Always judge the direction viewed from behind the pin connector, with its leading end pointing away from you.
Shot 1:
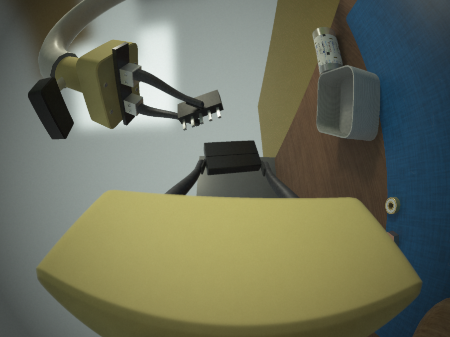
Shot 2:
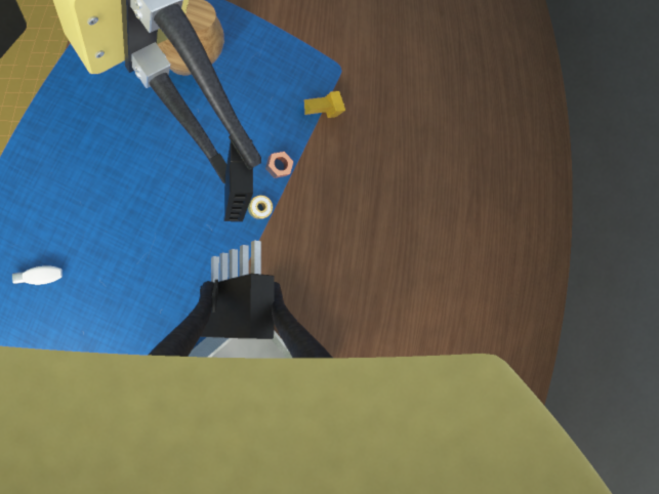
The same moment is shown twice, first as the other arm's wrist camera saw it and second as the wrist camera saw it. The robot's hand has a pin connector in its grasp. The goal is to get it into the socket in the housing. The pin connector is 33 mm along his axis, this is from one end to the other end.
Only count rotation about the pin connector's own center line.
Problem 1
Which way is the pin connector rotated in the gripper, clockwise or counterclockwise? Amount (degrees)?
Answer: Clockwise, 29°
